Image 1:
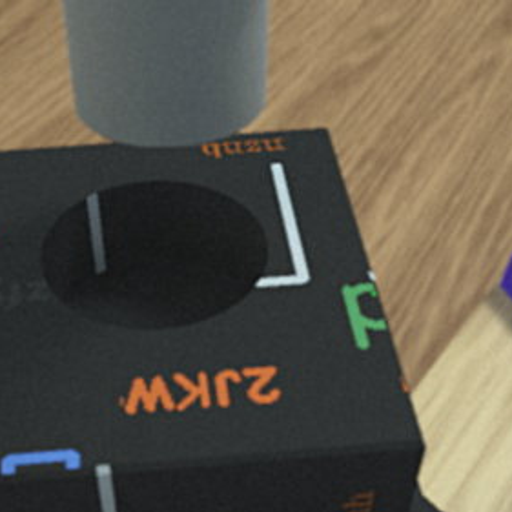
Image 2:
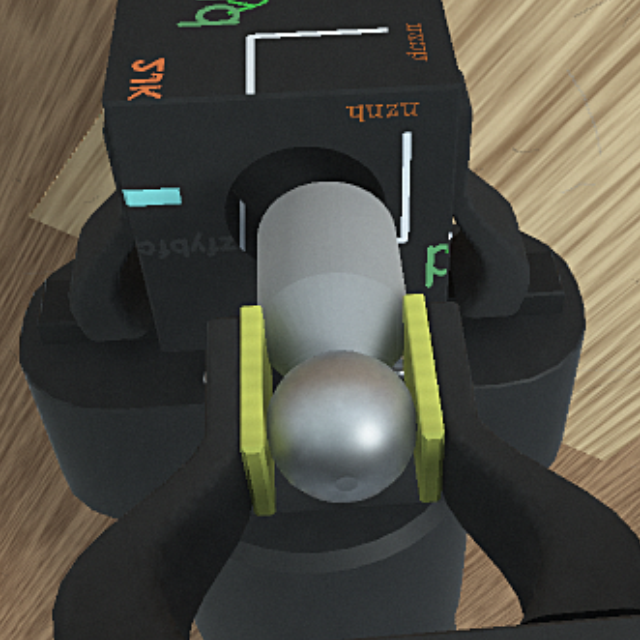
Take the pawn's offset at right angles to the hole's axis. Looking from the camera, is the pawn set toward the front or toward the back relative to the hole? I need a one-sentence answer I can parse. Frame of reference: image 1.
It is set toward the back.
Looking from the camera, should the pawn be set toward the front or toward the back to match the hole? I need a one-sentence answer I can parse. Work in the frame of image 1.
It should be set toward the front.
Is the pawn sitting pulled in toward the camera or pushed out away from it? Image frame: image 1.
Pushed out away from the camera, 6.2 mm.
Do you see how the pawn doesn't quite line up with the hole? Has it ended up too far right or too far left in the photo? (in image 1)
It's ended up too far right.
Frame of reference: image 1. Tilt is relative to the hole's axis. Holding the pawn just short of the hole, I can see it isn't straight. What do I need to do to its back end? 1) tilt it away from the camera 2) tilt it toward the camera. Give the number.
2
